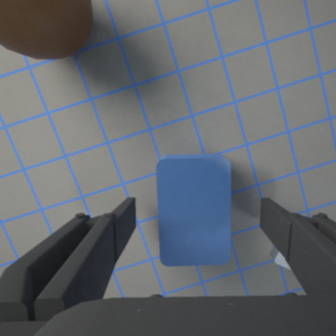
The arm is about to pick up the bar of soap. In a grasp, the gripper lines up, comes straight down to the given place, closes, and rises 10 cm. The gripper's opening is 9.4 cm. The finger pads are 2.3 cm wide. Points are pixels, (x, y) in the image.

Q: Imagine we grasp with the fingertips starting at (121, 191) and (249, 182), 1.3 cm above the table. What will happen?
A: It's held firmly, and lifts cleanly.
